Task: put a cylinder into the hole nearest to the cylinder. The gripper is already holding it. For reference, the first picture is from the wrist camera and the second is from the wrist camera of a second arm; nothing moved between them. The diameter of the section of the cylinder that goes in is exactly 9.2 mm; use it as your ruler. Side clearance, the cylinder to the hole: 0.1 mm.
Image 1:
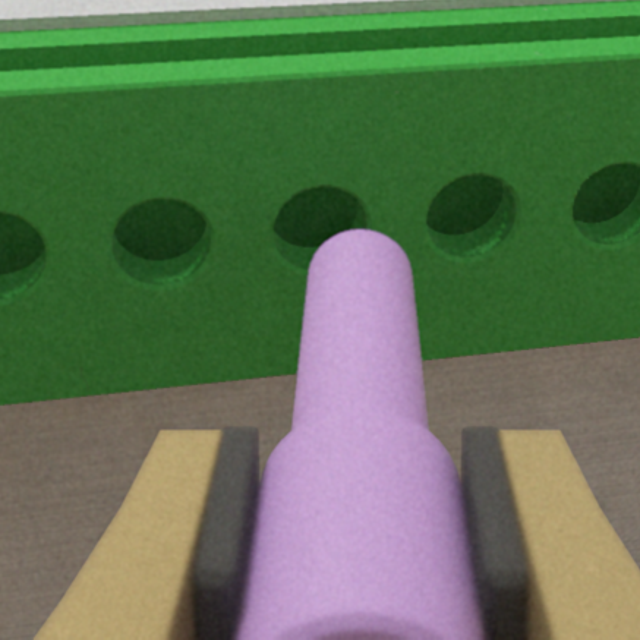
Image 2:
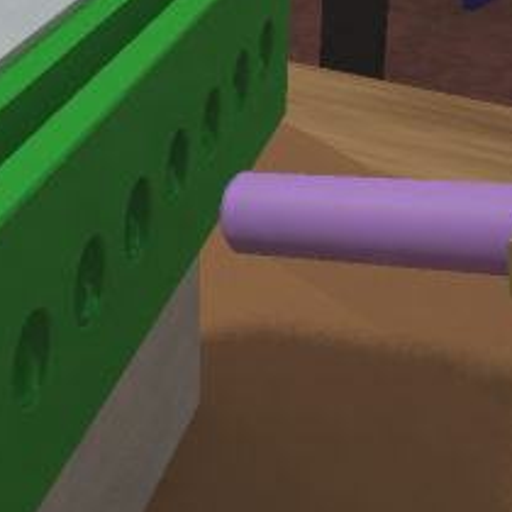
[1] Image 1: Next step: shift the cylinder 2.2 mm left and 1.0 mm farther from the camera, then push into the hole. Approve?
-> Not yet. Swing the cylinder's rear end 8° right and 12° farther from the camera, pivoting on its tip. Then make that move, and slide it straight in.
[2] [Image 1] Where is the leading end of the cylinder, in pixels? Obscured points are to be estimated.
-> (360, 274)
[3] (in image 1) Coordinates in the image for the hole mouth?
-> (321, 231)
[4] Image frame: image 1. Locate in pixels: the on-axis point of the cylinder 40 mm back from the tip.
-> (360, 556)
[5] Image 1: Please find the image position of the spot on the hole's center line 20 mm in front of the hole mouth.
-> (359, 349)
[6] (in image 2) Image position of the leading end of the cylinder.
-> (235, 212)
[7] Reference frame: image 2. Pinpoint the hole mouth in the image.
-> (139, 220)
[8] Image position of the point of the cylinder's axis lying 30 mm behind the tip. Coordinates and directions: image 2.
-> (502, 229)
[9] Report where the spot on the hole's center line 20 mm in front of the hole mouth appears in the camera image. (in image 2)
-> (310, 241)
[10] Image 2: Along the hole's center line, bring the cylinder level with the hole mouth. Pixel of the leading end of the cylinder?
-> (143, 201)
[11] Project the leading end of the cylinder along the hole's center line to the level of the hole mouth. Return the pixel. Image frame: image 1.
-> (338, 216)
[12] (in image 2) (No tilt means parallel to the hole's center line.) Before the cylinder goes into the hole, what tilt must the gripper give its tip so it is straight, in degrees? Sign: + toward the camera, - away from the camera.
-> +14°
